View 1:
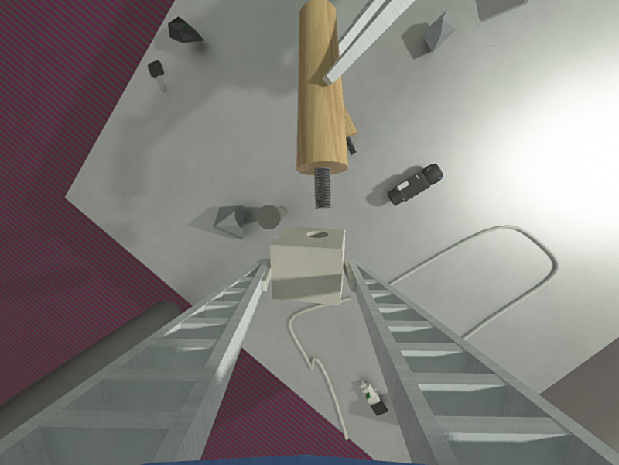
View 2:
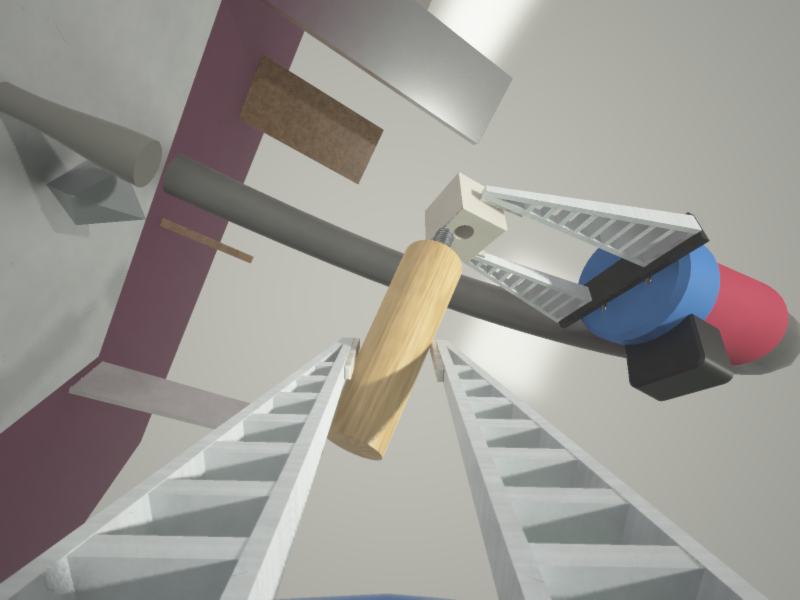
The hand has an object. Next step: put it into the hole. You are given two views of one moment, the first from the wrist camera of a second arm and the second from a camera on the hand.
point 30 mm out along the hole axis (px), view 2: (468, 274)

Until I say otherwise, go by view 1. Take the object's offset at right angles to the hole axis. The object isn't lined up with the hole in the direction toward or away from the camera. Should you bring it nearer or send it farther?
Nearer

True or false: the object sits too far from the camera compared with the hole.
True
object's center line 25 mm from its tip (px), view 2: (431, 266)

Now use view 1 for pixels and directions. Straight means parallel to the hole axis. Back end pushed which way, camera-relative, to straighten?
Toward the camera.

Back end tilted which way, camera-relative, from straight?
Away from the camera.
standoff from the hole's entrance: 10 mm
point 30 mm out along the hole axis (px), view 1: (318, 176)
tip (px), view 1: (323, 209)

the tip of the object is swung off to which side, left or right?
right

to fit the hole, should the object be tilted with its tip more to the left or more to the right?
left
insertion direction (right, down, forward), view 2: [0.02, -0.84, 0.55]
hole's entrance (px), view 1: (317, 234)
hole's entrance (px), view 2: (463, 232)
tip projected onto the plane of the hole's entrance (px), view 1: (322, 226)
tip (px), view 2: (445, 234)
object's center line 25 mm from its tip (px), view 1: (322, 166)
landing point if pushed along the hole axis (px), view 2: (444, 221)
